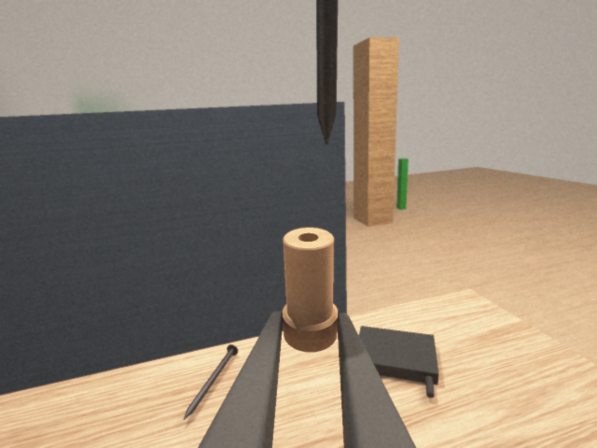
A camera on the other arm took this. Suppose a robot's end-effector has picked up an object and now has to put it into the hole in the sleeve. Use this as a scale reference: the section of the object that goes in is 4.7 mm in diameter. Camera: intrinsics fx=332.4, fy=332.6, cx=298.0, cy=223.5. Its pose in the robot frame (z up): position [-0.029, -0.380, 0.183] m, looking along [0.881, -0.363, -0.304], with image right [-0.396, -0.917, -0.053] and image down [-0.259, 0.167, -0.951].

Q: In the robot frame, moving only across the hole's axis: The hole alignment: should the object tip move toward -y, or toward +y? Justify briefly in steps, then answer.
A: Move to the right ≈ -5.0 mm, along [-0.44, -0.90, -0.03]
Move further from the camera ≈ 0.4 mm, along [0.89, -0.44, 0.09]
y: -5.0 × -0.9 + 0.4 × -0.44 = 4.3 mm
So: +y
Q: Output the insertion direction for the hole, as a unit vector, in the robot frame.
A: [0.09, -0.02, -1.00]
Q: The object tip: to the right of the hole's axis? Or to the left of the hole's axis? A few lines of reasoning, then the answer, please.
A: Leading end at [326, 144], hole at [308, 237]
Gap along the axis ≈ 25.5 mm
Pushed straight in, it lands at [326, 237]
Its miss has a component of 18.0 px to the right
Scale that way ≈ 3.61 px/mm
Offset = 18.0 / 3.61 = 5.0 mm
So: Right
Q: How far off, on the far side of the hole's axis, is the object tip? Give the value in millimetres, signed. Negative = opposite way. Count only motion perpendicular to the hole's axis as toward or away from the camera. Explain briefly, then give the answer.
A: Leading end at [326, 144], hole at [308, 237]
Gap along the axis ≈ 25.5 mm
Pushed straight in, it lands at [326, 237]
Its miss has a component of 0.6 px nearer to the camera
Scale that way ≈ 1.54 px/mm
Offset = 0.6 / 1.54 = 0.4 mm
So: -0.4
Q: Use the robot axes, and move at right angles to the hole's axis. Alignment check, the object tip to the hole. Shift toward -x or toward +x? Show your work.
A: Move to the right ≈ -5.0 mm, along [-0.44, -0.90, -0.03]
Move further from the camera ≈ 0.4 mm, along [0.89, -0.44, 0.09]
x: -5.0 × -0.44 + 0.4 × 0.89 = 2.6 mm
So: +x
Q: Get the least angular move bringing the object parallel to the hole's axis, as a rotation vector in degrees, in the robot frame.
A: [0, 0, 0]
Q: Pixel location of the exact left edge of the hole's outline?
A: [297, 237]
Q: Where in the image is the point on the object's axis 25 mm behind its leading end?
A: [327, 27]
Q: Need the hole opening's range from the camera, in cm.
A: 9.3 cm
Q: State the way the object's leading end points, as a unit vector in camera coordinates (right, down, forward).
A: [0.03, 0.92, 0.39]
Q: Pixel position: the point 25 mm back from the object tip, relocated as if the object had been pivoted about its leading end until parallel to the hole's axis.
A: [326, 27]
